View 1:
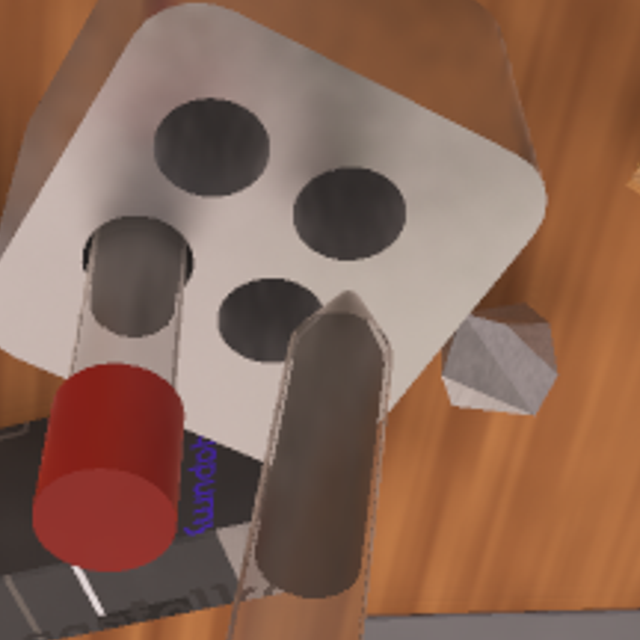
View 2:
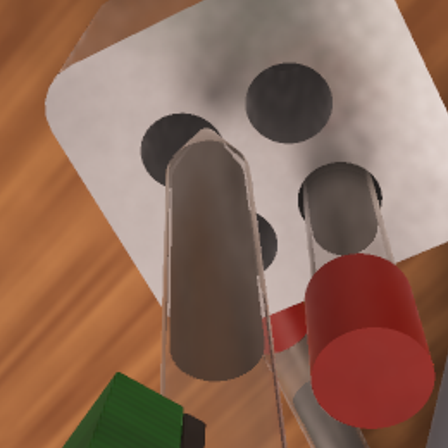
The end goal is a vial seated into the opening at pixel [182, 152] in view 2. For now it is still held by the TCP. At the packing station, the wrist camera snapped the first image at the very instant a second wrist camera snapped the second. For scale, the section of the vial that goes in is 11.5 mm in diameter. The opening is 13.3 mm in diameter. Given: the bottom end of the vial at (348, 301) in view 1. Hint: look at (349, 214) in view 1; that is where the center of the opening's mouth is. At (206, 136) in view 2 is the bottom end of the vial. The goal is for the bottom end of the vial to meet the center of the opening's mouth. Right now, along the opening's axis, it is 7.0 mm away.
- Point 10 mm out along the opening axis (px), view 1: (353, 266)
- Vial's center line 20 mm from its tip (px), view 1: (331, 411)
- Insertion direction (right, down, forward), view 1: [0.00, -0.53, 0.85]
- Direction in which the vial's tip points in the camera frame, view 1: [0.14, -0.47, 0.87]
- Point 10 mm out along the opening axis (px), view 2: (177, 182)
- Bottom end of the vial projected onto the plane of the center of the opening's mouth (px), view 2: (208, 117)
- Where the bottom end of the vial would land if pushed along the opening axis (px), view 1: (346, 264)
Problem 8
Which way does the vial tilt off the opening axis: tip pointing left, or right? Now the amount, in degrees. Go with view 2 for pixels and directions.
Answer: 6 deg left
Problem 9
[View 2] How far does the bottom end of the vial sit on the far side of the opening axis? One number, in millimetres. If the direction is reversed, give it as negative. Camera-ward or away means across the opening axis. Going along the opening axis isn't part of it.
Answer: -6.5
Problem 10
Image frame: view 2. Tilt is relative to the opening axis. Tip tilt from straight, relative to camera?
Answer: 6° toward the camera.
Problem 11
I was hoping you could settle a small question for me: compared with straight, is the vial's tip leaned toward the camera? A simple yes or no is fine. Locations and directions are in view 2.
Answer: Yes
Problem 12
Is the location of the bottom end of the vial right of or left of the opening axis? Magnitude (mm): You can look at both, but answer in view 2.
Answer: 3.1 mm right
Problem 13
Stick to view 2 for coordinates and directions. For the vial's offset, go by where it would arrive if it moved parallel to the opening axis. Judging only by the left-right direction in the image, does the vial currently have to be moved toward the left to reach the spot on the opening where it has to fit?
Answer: Yes
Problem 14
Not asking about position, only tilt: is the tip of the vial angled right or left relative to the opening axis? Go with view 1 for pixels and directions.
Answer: Right
